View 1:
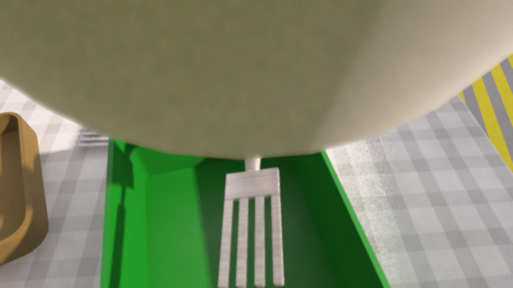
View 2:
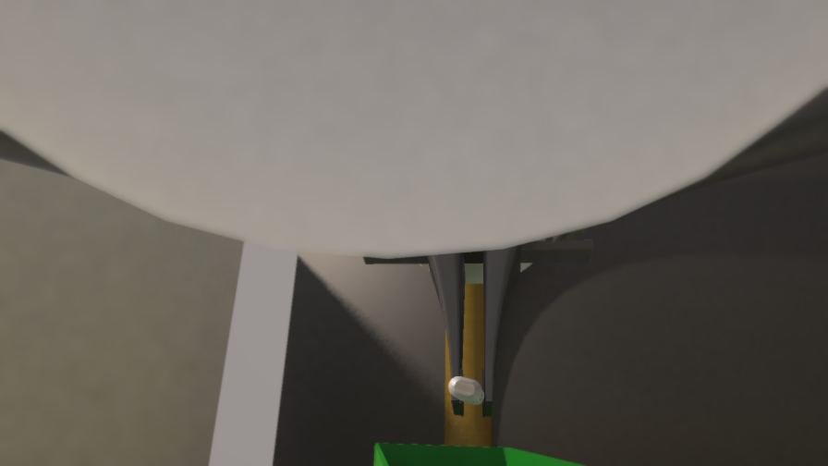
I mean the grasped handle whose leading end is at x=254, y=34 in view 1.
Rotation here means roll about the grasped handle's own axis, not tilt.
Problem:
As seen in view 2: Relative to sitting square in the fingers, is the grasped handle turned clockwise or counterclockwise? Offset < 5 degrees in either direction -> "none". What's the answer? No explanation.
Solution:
Clockwise

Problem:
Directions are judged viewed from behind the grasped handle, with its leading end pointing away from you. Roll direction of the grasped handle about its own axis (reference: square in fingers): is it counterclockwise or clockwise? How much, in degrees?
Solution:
14 degrees counterclockwise

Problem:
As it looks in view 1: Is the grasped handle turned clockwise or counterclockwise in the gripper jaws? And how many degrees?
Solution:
14 degrees counterclockwise

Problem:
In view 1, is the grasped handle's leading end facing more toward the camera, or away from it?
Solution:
Away

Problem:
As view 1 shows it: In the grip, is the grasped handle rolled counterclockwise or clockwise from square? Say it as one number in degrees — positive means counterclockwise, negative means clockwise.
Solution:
+14
